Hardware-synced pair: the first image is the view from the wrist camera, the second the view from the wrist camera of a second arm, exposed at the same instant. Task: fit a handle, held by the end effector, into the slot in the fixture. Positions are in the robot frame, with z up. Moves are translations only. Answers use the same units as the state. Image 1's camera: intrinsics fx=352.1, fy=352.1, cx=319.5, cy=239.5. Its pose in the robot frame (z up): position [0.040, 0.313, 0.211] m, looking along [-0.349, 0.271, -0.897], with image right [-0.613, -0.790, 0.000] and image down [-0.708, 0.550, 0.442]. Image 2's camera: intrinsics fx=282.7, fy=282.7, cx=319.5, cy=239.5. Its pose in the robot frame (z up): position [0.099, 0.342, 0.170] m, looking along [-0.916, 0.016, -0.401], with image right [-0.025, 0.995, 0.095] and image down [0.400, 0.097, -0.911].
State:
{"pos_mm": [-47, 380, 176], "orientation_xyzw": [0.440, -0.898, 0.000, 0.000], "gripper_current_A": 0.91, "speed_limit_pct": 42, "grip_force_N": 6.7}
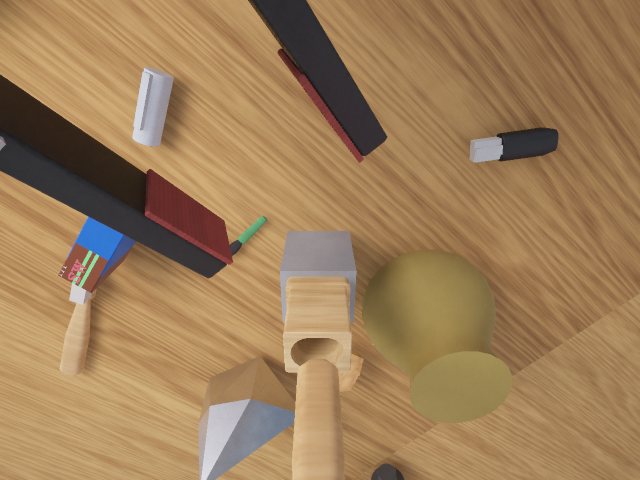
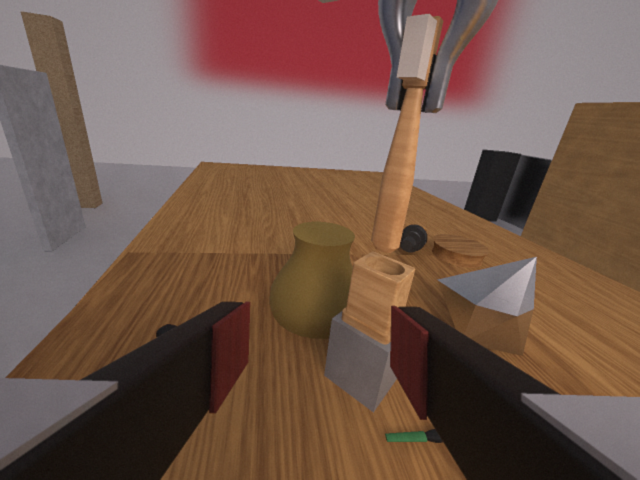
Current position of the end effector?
[-47, 380, 176]
